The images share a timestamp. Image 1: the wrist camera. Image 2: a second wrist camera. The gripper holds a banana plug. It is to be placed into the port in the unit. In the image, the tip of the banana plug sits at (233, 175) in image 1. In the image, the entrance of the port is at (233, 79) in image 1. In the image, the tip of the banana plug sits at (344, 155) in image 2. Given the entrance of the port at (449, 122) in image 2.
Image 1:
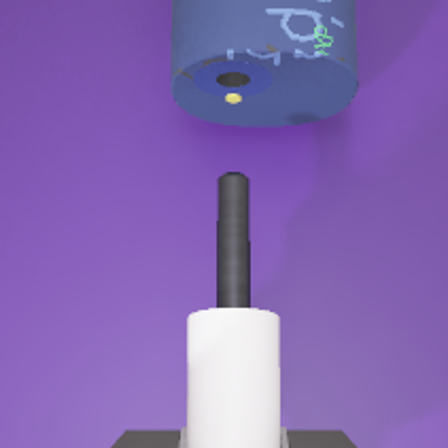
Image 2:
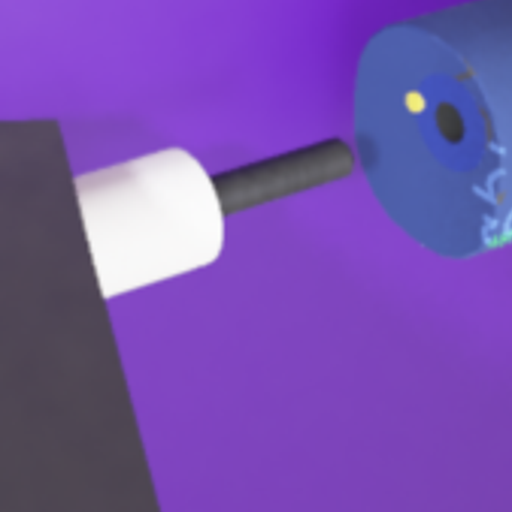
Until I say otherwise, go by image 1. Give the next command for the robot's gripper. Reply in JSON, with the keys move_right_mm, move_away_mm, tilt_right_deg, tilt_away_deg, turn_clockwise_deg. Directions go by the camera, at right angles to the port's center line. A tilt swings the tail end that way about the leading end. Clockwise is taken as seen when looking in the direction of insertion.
{"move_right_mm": 0.0, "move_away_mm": -0.1, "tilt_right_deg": 0, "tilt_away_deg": 0, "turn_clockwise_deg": 0}
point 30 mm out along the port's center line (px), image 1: (233, 310)
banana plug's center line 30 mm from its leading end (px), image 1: (233, 419)
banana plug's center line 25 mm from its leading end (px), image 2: (122, 226)
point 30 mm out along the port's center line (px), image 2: (196, 202)
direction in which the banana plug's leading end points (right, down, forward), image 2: [0.89, -0.19, 0.42]
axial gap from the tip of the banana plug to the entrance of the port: 13.0 mm
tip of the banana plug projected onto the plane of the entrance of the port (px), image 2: (449, 122)
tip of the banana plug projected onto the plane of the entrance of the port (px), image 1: (233, 79)
